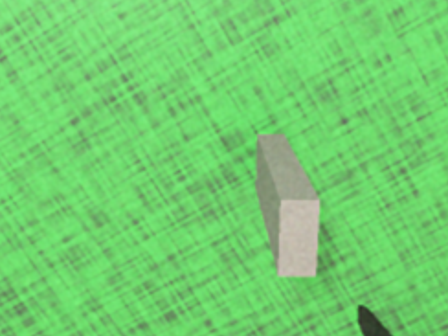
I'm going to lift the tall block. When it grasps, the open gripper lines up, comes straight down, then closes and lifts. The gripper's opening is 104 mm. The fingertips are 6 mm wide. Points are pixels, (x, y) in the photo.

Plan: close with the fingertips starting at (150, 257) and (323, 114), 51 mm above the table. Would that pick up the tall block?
No.
